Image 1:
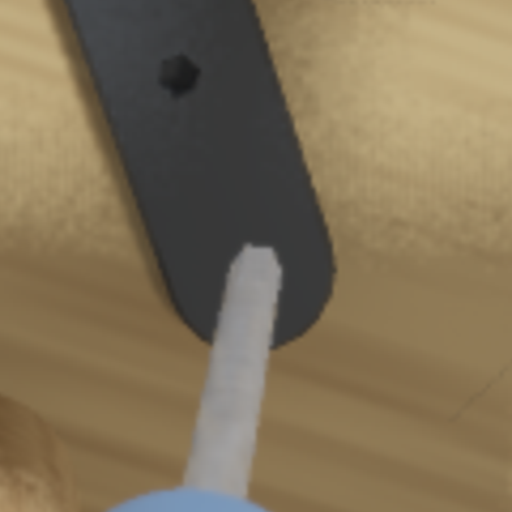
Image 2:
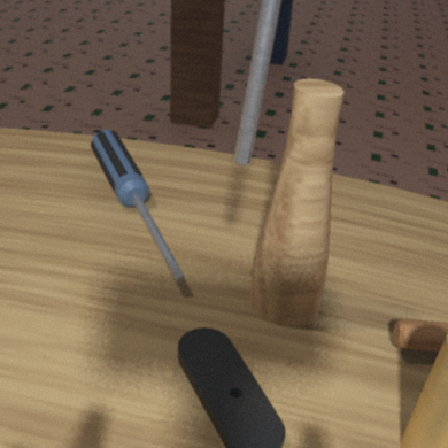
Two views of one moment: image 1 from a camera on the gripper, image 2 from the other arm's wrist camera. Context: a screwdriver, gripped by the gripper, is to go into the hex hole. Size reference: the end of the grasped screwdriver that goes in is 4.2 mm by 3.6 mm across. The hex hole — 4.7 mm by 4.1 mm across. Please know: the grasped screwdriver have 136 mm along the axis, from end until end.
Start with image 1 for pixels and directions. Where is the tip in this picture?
(256, 267)

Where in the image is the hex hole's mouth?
(178, 77)

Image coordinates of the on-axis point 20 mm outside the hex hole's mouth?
(180, 111)

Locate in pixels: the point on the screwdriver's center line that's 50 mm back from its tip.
(215, 484)

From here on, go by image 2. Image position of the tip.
(241, 162)

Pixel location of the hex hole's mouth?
(235, 392)

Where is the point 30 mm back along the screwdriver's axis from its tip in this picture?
(262, 50)

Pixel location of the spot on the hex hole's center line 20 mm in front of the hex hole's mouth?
(241, 352)

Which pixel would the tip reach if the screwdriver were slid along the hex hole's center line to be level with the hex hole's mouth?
(220, 393)

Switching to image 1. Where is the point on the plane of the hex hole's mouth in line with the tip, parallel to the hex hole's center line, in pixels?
(225, 71)

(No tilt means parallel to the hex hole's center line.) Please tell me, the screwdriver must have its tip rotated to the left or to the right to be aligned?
To the left.

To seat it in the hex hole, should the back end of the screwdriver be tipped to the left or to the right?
right

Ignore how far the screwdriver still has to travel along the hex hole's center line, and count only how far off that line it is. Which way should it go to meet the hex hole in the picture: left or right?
Left

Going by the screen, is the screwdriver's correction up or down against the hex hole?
The correction is down on the screen.

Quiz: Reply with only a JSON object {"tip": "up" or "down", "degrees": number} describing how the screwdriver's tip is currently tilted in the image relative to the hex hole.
{"tip": "up", "degrees": 2}

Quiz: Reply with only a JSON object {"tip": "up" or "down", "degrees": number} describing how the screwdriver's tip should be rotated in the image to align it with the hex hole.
{"tip": "down", "degrees": 2}
